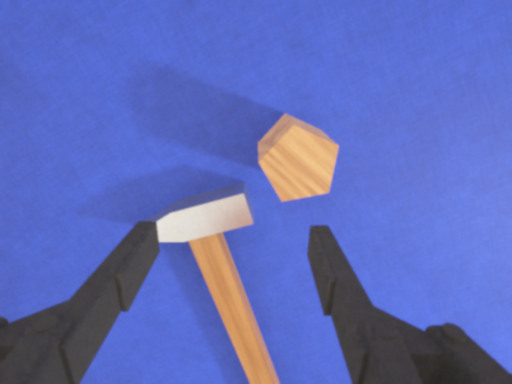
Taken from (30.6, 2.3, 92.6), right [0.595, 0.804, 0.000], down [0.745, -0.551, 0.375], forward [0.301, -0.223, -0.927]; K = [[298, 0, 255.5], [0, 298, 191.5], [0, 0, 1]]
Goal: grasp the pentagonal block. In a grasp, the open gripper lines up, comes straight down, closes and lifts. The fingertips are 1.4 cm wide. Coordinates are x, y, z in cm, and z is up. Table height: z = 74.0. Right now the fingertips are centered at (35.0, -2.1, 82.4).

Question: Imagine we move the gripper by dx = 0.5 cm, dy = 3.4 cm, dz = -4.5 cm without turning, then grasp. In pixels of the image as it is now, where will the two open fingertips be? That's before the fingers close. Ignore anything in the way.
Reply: (240, 163) and (355, 166)

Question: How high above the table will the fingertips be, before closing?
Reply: 3.8 cm

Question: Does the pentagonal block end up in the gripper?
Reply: Yes.

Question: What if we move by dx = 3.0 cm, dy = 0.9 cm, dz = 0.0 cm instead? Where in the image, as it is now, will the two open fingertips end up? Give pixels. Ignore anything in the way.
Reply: (224, 276) and (365, 279)

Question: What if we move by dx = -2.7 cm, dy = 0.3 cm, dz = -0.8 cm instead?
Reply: (121, 173) and (272, 177)

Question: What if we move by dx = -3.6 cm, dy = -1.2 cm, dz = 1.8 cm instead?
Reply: (32, 205) and (222, 210)
